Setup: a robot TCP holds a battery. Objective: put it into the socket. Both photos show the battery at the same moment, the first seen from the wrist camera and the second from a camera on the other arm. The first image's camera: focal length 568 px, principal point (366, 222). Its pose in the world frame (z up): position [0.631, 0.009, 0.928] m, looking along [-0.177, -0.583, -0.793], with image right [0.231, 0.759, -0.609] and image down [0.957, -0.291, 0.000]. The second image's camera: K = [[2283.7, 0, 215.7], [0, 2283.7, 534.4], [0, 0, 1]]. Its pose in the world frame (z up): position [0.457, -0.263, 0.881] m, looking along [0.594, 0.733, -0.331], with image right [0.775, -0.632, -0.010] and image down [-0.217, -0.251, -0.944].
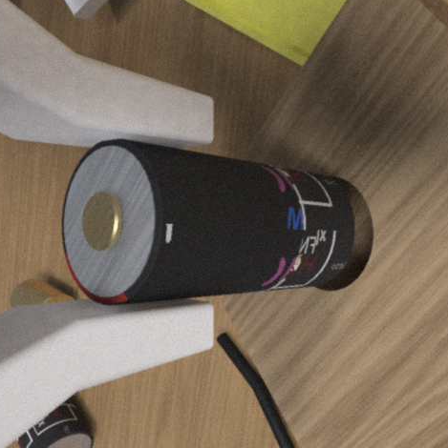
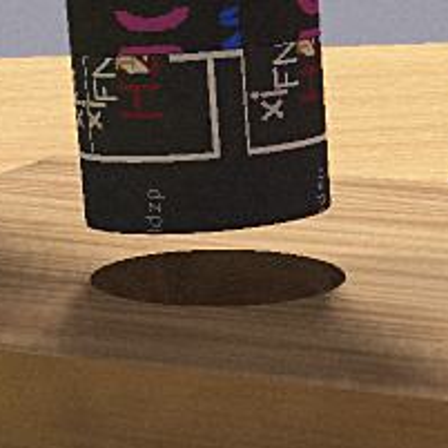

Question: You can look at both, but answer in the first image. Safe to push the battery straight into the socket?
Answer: Not yet. Swing the battery's back end 5° to the far side, pivoting on its leading end. Shift the battery 1 mm toward the bottom of the picture. Then push it straight in.
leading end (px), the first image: (308, 229)
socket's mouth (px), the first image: (327, 233)
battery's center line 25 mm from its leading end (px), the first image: (227, 226)
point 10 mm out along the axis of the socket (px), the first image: (297, 234)
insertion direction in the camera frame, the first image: [0.61, 0.00, 0.79]
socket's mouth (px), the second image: (217, 276)
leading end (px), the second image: (208, 216)
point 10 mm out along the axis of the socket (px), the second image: (217, 183)
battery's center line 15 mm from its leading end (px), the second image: (197, 72)
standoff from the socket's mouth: 7 mm
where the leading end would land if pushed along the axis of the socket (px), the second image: (209, 277)
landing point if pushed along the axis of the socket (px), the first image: (327, 229)
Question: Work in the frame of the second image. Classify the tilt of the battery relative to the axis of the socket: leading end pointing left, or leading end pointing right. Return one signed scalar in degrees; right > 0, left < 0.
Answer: 4
